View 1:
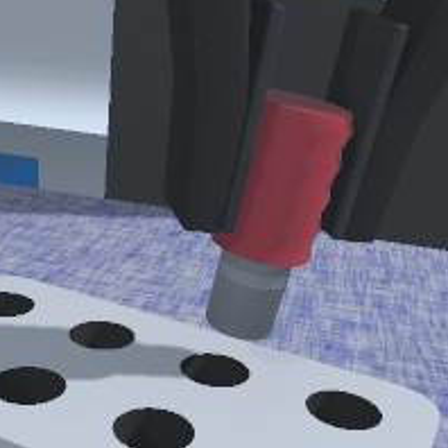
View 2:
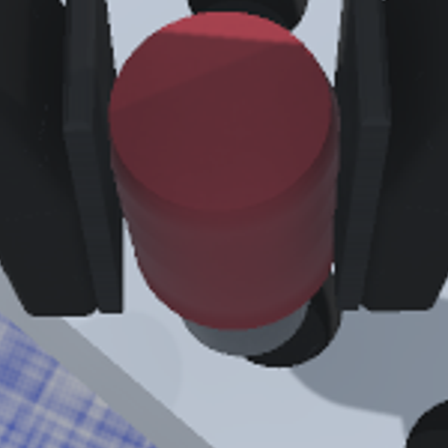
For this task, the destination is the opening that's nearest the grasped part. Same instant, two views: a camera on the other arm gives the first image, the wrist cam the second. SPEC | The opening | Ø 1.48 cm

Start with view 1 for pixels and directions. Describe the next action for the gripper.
Swing the grasped part's top 7.0° to the left, pivoting on its tip. Shift the grasped part 3.5 mm to the left and 3.3 mm nearer to the camera. Then guide it straight in.
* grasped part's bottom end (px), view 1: [238, 323]
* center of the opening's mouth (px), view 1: [214, 369]
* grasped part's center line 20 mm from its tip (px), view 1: [263, 234]
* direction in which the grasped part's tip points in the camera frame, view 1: [-0.20, 0.85, 0.48]
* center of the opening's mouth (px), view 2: [277, 303]
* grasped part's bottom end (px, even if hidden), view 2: [243, 294]
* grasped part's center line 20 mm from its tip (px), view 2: [234, 223]
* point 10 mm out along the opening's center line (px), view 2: [284, 278]
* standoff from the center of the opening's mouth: 9.6 mm
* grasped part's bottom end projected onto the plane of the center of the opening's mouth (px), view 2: [238, 318]
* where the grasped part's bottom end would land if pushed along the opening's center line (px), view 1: [232, 364]
